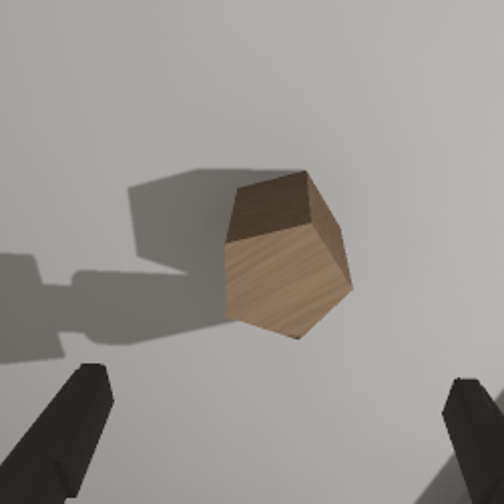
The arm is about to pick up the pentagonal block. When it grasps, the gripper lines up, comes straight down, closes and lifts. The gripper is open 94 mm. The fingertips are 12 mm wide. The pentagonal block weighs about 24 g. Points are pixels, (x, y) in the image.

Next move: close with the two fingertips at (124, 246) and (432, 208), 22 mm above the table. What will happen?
It's held firmly, and lifts cleanly.
